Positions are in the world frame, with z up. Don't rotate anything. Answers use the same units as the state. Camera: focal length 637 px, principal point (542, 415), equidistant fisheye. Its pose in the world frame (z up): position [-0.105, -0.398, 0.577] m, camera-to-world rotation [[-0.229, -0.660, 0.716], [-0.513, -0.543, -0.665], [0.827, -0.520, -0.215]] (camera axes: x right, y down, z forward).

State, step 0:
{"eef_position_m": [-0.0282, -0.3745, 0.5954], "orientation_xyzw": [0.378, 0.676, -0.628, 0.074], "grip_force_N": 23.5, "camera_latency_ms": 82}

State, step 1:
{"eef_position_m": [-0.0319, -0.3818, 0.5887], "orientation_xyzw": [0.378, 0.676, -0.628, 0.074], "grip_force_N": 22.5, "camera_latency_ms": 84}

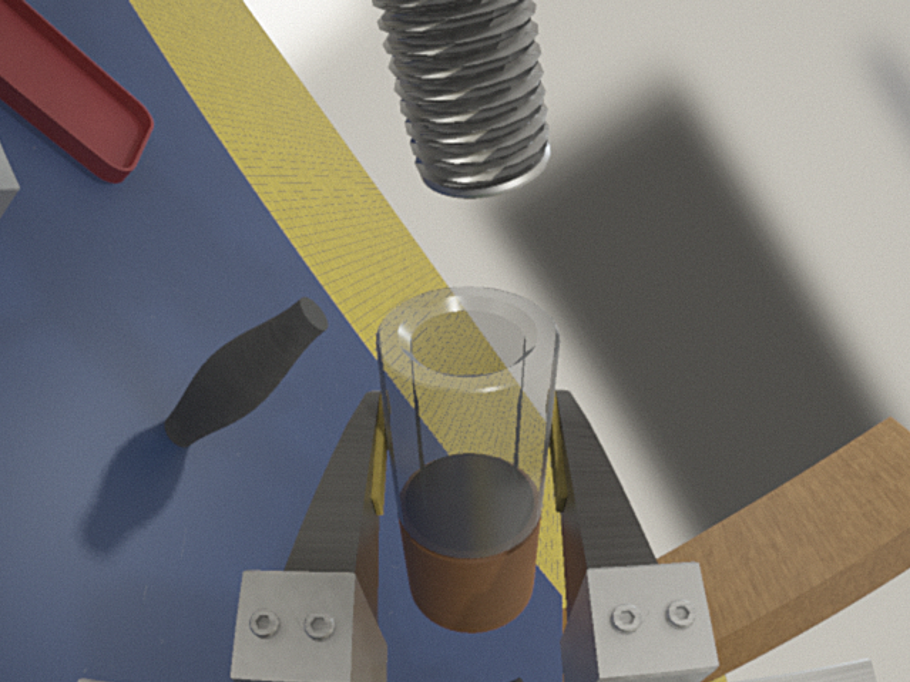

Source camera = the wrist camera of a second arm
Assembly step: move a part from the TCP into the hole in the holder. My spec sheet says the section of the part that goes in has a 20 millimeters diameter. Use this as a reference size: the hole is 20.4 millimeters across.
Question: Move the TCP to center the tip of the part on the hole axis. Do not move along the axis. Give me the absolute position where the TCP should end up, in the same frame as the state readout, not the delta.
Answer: [-0.0299, -0.3807, 0.5871]

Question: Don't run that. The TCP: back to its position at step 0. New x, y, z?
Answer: [-0.0282, -0.3745, 0.5954]
